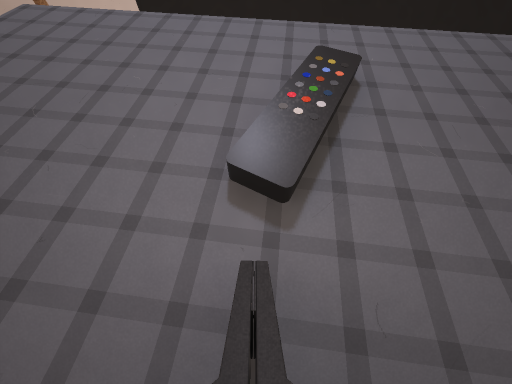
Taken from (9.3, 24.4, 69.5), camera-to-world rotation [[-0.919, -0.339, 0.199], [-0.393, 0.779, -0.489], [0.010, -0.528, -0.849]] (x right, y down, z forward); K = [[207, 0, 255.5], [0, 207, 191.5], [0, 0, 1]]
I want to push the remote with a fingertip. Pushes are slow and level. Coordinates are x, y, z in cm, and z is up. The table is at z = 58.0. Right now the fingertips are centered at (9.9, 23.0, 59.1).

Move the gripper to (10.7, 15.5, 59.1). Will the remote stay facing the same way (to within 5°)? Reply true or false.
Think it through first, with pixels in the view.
The push goes from (253, 280) to (288, 161).
In the view, it goes mostly up.
The center of mass is at (305, 106).
The push's line passes through the center of mass.
Pushing up, through the center of mass, slides it with almost no turn.
Answer: true

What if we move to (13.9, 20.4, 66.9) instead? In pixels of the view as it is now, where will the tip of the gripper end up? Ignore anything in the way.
(146, 53)

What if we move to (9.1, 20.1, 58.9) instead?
(290, 234)

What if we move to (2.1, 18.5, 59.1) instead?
(434, 258)

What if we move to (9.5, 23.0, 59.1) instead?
(262, 284)
